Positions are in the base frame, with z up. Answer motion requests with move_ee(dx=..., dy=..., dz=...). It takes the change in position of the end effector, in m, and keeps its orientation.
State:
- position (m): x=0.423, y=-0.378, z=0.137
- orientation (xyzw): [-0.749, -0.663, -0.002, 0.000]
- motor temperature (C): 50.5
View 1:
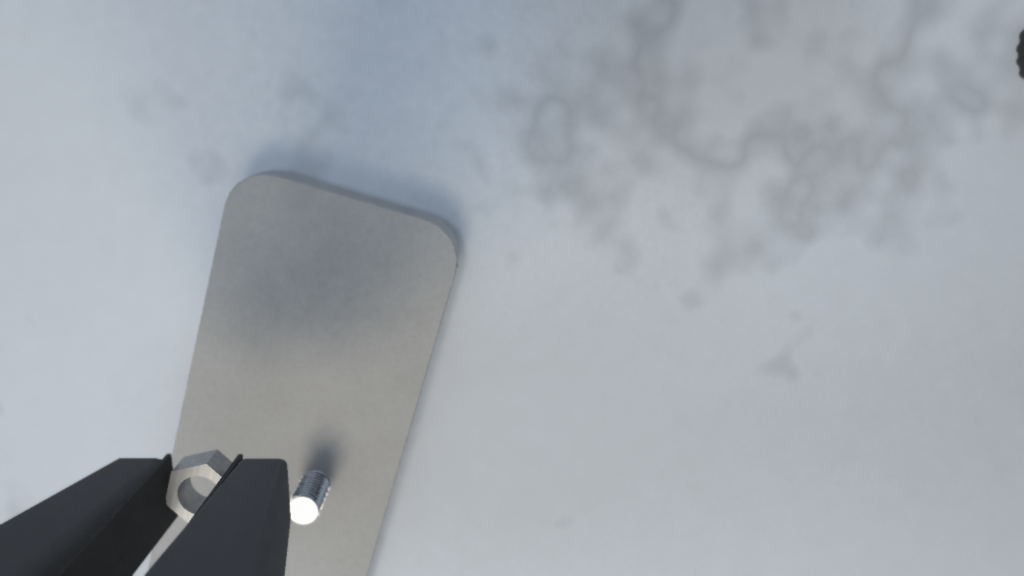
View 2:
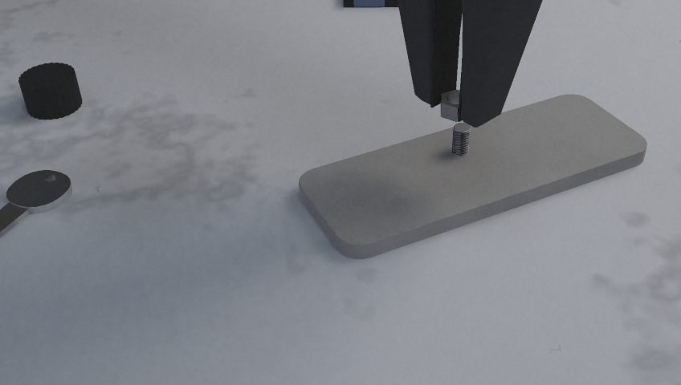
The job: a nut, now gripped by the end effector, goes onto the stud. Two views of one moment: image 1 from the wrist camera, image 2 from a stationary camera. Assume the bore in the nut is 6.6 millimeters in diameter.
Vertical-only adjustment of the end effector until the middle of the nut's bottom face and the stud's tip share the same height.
move_ee(dx=0.000, dy=0.000, dz=-0.016)

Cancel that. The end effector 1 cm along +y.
move_ee(dx=0.000, dy=0.010, dz=0.000)

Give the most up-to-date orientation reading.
[-0.749, -0.663, -0.002, 0.000]
